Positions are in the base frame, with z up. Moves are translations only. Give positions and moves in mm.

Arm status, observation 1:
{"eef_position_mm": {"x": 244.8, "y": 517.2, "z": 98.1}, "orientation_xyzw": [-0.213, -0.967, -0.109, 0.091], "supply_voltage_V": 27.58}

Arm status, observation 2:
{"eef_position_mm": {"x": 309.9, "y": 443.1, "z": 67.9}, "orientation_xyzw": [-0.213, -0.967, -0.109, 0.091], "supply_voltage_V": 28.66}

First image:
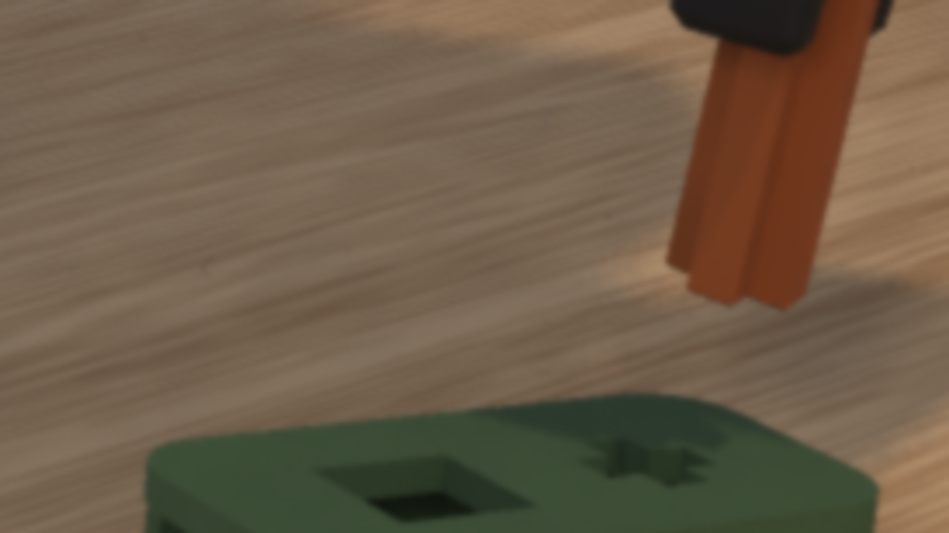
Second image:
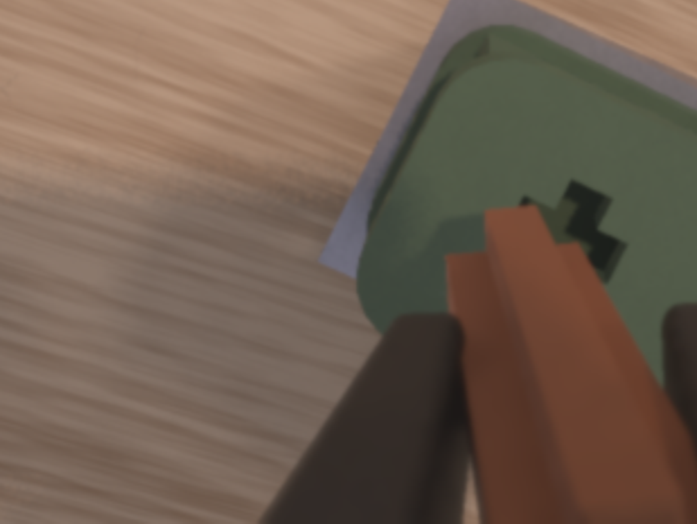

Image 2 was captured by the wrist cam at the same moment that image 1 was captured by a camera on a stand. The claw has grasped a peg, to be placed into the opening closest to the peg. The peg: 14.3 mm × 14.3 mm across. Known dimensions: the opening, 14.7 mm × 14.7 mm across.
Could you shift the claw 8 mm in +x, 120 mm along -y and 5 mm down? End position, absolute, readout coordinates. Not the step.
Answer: {"x": 317.9, "y": 323.1, "z": 62.9}
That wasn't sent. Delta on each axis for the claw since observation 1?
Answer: {"x": 65.1, "y": -74.1, "z": -30.2}
